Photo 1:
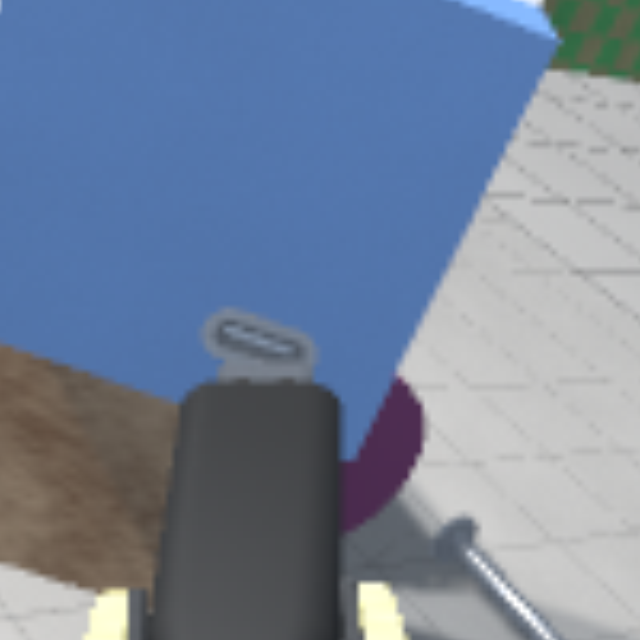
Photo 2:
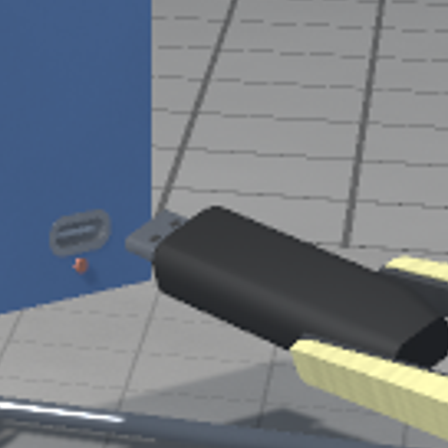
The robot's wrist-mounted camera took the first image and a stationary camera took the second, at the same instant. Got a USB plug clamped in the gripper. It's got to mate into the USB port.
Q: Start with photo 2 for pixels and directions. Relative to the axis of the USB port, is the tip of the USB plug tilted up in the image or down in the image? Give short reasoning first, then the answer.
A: Tip at (147, 230)
30 mm back along its center line: (339, 314)
If it were straight, that would be at (347, 284)
The difference has a component of 30.8 px down in the image
At about 8.36 px/mm, that's 30.8 / 8.36 = 3.7 mm
Its back end leans asin(3.7 / 30) = 7° that way, so its tip points up in the image
Final answer: Up
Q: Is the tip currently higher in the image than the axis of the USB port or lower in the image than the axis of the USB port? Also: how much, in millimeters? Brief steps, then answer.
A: Tip at (147, 230), USB port at (80, 232)
Gap along the axis ≈ 12.0 mm
Pushed straight in, it lands at (73, 210)
Its miss has a component of 20.2 px up in the image
Scale that way ≈ 7.64 px/mm
Offset = 20.2 / 7.64 = 2.6 mm
Final answer: Higher, 2.6 mm
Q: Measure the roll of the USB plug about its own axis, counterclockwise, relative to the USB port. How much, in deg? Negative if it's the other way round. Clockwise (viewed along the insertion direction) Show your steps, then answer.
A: Across its tip, its midline runs from (124, 246) to (169, 213)
Matched to the USB port, that would run from (123, 234) to (170, 225)
So it's rolled about 24° counterclockwise
Final answer: 24
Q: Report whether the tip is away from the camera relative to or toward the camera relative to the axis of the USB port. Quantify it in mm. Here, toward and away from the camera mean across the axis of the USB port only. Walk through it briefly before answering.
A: Photo 2: tip at (147, 230), USB port at (80, 232)
Photo 1: tip at (265, 372), USB port at (259, 344)
Let g be the gap along the axis, d the offset away from photo 2's camera, and s the offset downward in photo 2
s ≈ -2.6 mm
In photo 2 it looks 7.6 mm out along the axis: 0.76 g + 0.66 d = 7.6
In photo 1 it looks 0.4 mm across the axis (right is positive): 0.7 d - 0.71 s = 0.4
Solving: g = 11.8 mm, d = -2.1 mm
Final answer: Toward, 2.1 mm
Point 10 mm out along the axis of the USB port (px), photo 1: (262, 396)
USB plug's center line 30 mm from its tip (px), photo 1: (246, 602)
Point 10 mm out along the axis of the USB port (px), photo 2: (140, 249)
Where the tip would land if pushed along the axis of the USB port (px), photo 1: (261, 312)
